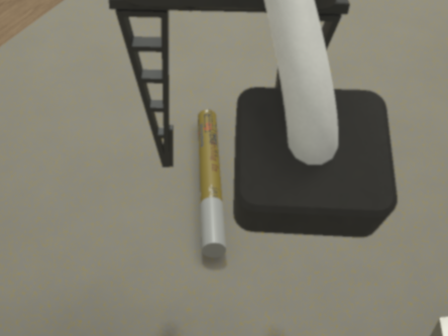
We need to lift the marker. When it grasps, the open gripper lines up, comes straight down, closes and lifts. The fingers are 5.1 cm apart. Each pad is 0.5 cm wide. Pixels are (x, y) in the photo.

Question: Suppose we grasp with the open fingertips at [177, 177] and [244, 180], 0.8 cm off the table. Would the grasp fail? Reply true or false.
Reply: false
